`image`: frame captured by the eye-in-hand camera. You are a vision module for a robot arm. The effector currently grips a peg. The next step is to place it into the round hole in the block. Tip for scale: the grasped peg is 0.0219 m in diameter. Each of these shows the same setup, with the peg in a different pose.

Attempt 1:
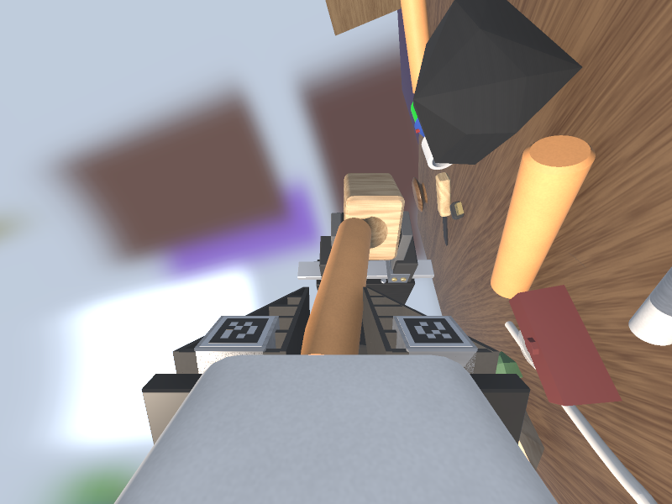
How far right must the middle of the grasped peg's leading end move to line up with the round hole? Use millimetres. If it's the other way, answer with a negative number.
+9

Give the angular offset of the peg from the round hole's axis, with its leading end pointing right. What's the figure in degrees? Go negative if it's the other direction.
+9

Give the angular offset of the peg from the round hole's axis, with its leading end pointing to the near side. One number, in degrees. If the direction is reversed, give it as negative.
-2

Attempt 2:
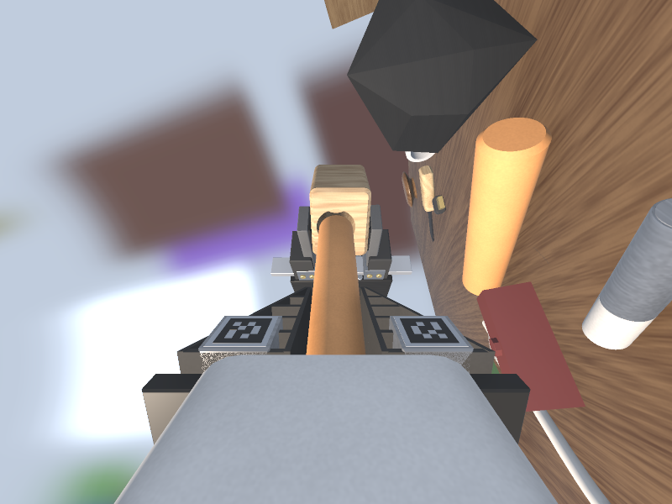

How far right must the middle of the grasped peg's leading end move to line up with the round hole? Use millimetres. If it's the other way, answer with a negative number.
0

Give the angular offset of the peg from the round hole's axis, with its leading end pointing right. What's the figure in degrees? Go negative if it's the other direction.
0

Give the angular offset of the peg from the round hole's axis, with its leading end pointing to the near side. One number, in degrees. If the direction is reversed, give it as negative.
0

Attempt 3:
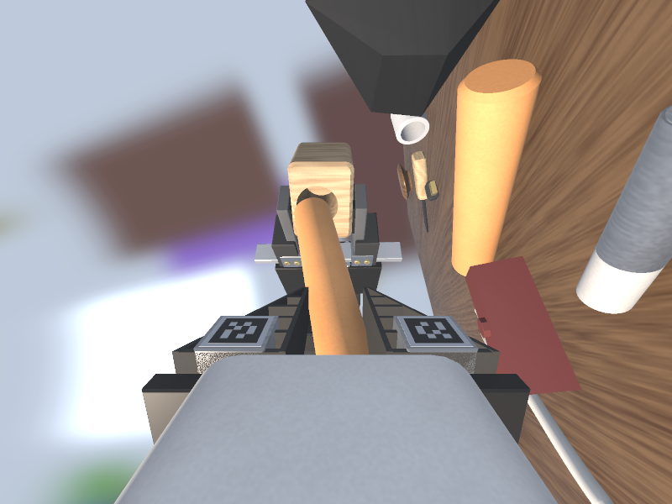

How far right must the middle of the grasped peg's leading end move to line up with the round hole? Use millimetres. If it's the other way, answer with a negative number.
+3

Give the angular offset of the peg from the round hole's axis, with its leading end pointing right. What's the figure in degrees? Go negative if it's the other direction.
-14

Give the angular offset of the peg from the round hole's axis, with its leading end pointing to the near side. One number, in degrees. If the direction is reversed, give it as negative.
+11

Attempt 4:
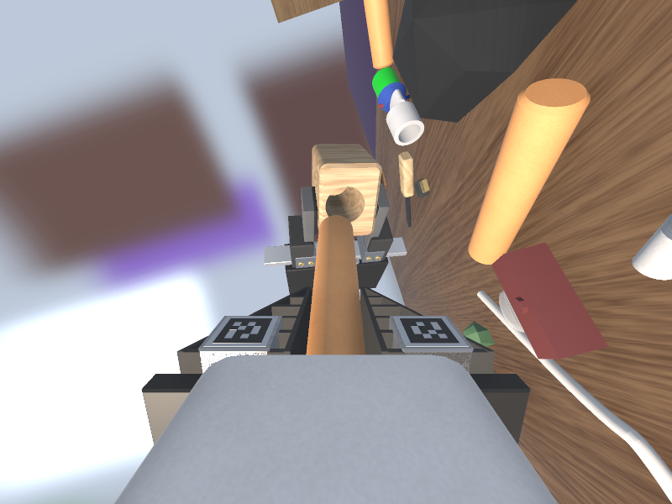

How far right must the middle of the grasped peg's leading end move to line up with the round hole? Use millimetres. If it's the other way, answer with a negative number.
+11

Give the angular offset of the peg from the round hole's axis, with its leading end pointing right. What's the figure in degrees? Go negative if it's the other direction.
+9

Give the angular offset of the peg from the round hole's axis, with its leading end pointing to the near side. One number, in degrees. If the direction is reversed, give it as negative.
-4
